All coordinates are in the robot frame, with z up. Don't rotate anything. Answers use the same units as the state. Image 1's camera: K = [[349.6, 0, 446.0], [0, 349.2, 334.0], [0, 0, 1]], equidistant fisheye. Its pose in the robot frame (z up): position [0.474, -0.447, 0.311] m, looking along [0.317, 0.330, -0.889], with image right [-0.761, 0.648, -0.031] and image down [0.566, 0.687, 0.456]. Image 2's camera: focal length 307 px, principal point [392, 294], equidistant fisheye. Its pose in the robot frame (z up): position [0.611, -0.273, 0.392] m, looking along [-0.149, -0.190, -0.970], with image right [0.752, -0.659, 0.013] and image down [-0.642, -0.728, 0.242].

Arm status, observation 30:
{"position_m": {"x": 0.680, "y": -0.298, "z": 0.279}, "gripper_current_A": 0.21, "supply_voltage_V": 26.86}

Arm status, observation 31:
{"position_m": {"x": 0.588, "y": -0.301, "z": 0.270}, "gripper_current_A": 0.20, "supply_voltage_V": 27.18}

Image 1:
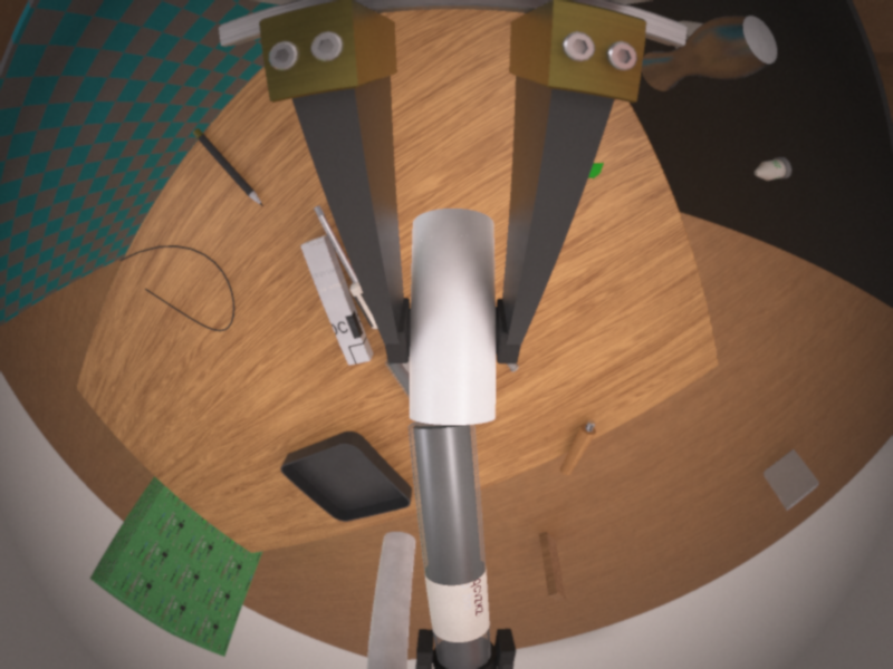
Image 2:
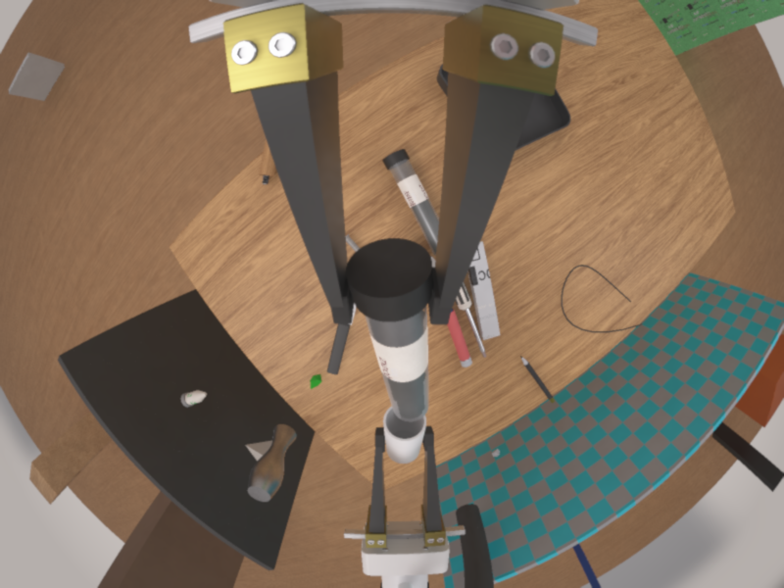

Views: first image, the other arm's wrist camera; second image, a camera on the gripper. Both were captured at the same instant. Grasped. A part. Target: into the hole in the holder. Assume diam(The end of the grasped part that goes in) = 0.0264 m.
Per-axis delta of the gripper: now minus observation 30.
{"x": -0.092, "y": -0.003, "z": -0.009}
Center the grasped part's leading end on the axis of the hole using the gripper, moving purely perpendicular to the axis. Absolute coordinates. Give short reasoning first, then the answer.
Now at {"x": 0.588, "y": -0.301, "z": 0.270}
Move by {"x": -0.007, "y": -0.001, "z": 0.009}
x: 0.588 - 0.007 = 0.581
y: -0.301 - 0.001 = -0.302
z: 0.270 + 0.009 = 0.279
=> {"x": 0.581, "y": -0.302, "z": 0.279}
